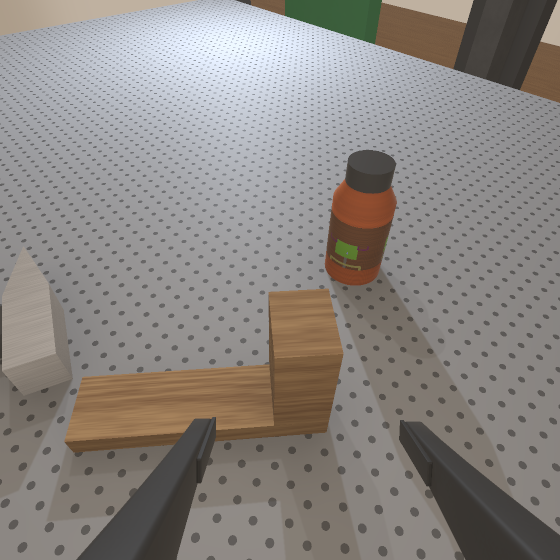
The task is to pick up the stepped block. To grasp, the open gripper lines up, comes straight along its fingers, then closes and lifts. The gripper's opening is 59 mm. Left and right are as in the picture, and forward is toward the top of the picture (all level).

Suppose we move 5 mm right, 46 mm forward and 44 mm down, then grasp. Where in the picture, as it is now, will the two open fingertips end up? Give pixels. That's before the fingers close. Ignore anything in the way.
(246, 374) and (370, 376)

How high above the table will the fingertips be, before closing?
37 mm

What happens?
It's held firmly, and lifts cleanly.

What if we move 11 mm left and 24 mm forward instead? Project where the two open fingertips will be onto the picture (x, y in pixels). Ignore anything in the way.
(194, 363) and (357, 366)

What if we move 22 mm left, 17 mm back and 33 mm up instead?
(99, 432) and (349, 436)

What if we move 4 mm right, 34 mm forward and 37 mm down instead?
(241, 389) and (374, 391)

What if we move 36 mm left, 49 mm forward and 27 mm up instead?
(123, 261) and (289, 264)
